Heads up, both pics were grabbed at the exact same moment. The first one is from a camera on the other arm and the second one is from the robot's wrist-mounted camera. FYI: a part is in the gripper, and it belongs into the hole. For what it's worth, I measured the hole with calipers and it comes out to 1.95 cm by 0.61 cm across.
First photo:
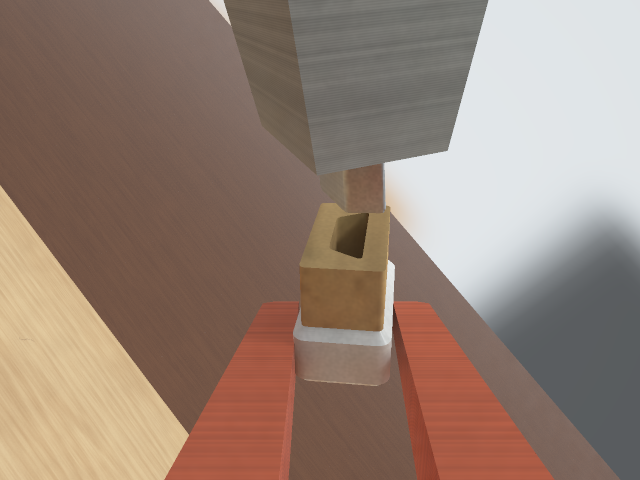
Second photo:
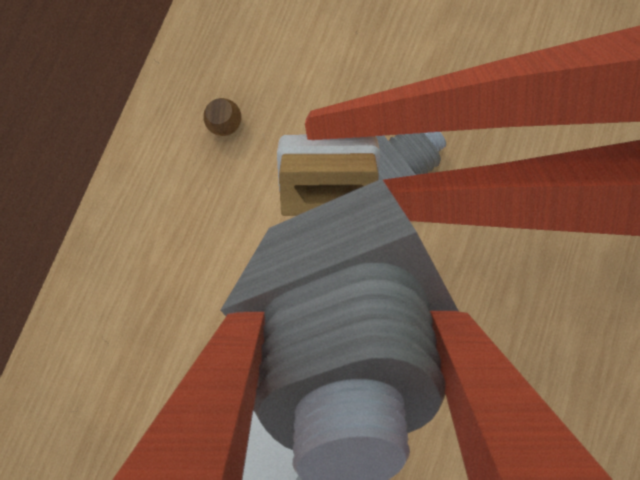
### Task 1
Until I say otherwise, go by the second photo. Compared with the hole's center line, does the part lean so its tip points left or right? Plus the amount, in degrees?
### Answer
0 deg
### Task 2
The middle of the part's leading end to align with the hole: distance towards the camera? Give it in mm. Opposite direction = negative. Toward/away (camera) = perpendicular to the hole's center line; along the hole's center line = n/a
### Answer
0.1
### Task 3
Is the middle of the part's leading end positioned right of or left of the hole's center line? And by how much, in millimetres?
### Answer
Right, 3.3 mm
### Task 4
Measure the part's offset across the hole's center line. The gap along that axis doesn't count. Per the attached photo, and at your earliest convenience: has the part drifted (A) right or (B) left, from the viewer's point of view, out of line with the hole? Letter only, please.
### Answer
A
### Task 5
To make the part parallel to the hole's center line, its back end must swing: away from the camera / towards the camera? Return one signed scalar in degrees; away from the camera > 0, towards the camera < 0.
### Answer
-4
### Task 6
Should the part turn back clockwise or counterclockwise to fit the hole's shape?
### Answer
clockwise
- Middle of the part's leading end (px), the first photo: (347, 197)
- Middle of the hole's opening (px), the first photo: (349, 232)
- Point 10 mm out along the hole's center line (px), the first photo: (350, 182)
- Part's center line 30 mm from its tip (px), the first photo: (336, 13)
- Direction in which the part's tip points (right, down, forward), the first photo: [0.07, 0.90, 0.42]
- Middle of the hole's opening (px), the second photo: (328, 194)
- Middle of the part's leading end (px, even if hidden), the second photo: (341, 209)
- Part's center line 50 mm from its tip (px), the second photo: (346, 350)
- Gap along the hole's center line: 8.5 mm
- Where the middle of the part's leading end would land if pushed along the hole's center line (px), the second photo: (340, 194)
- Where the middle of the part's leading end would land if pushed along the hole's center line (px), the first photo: (347, 240)
